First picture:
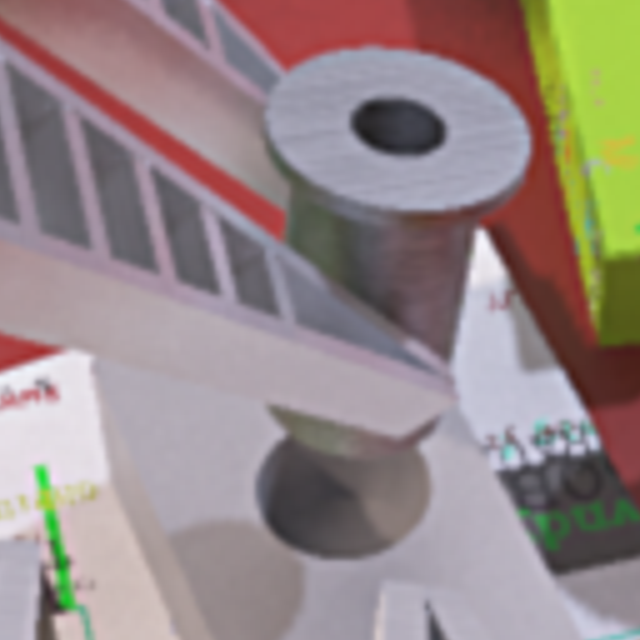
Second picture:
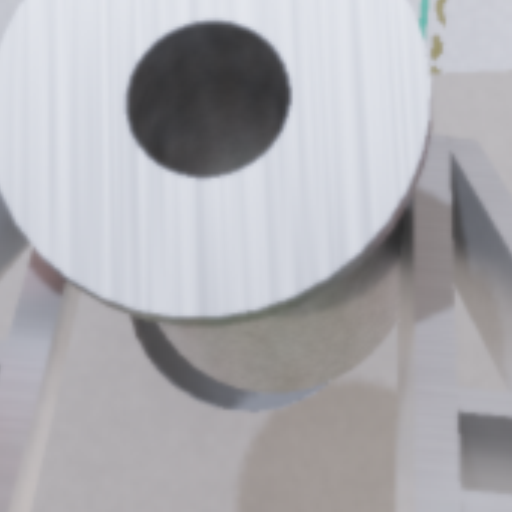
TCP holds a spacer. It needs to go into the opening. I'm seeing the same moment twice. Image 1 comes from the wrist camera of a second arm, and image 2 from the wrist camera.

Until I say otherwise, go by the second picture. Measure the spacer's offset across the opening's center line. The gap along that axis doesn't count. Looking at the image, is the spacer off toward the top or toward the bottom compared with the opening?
It's off toward the top of the image.
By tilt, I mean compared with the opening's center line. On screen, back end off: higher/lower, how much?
Higher, 12°
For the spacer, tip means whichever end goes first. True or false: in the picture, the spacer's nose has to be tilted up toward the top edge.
True
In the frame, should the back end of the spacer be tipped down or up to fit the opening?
down
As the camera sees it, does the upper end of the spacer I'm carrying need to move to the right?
Yes
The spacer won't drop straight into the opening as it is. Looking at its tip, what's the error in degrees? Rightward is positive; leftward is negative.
+8°
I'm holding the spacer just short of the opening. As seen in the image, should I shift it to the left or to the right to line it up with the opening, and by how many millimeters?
To the left, 1.7 mm
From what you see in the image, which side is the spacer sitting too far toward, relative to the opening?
The right
